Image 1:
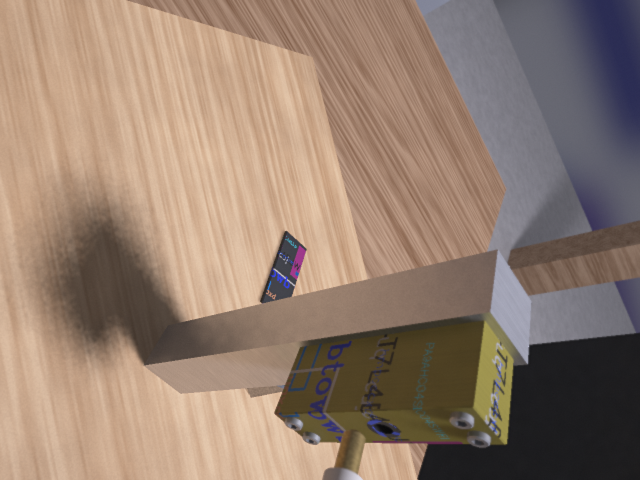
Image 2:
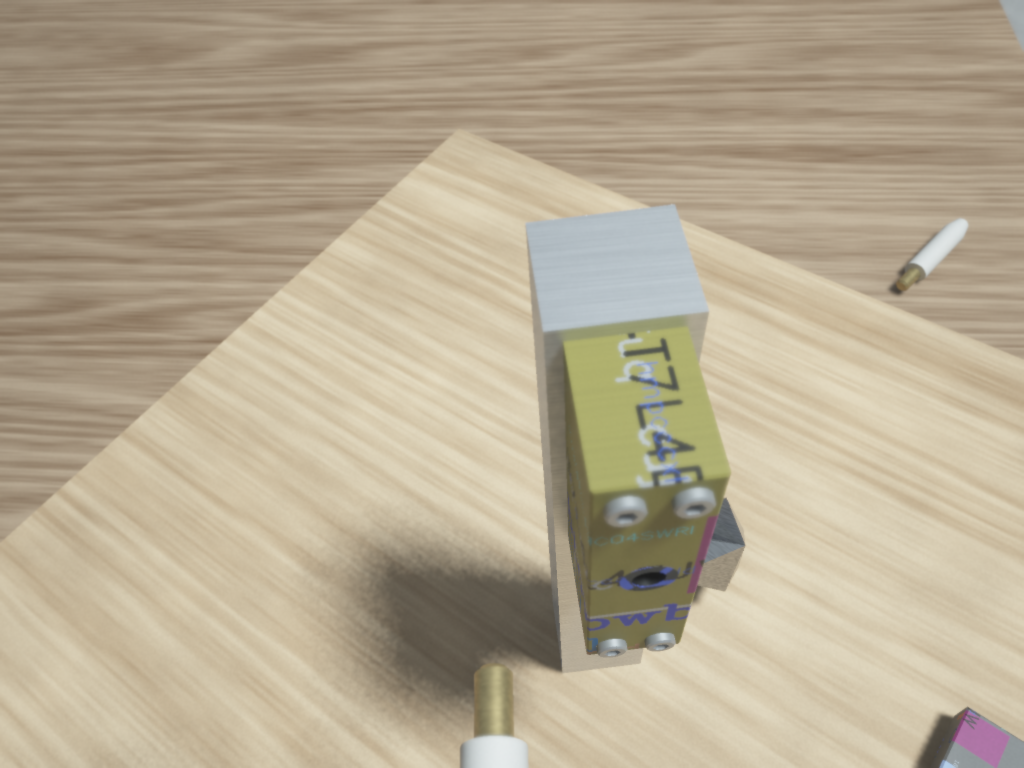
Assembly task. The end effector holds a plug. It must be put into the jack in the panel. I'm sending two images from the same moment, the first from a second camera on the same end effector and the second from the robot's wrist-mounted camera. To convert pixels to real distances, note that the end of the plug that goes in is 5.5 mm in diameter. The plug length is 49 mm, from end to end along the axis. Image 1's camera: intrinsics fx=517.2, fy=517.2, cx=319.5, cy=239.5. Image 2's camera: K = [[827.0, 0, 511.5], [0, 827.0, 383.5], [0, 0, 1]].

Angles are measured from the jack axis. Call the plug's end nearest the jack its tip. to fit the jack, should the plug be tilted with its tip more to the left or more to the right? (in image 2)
left

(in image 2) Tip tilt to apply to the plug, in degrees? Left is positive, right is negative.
+4°

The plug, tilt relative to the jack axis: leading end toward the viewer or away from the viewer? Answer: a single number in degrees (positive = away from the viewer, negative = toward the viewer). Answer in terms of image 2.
6

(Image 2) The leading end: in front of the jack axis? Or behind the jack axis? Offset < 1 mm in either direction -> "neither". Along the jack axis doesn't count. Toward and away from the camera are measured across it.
In front

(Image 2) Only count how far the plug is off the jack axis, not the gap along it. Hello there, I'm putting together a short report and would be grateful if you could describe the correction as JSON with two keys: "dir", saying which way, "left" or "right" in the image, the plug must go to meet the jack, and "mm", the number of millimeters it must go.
{"dir": "right", "mm": 26.1}

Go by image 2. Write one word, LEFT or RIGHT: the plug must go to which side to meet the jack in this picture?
RIGHT

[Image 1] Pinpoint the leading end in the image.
(354,433)

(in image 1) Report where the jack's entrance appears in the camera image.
(383,428)

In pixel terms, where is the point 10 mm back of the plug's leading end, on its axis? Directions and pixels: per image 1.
(344,474)

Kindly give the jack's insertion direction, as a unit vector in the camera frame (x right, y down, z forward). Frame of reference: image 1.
[0.31, -0.70, 0.64]

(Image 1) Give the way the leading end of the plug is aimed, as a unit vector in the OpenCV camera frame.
[0.27, -0.62, 0.74]

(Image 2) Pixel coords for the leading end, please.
(493,668)

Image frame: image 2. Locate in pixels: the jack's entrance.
(649,578)

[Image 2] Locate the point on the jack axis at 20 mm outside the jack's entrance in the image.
(674,700)

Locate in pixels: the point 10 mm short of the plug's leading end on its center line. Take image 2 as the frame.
(494,740)

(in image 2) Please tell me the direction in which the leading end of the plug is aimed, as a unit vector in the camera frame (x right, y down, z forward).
[-0.02, -0.75, 0.66]

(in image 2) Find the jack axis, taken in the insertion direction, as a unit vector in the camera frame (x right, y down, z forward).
[-0.10, -0.80, 0.58]

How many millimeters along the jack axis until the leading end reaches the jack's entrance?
15.7 mm

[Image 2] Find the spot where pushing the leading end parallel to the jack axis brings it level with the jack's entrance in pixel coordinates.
(484,567)

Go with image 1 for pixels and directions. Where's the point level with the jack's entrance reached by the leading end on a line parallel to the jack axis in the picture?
(371,375)
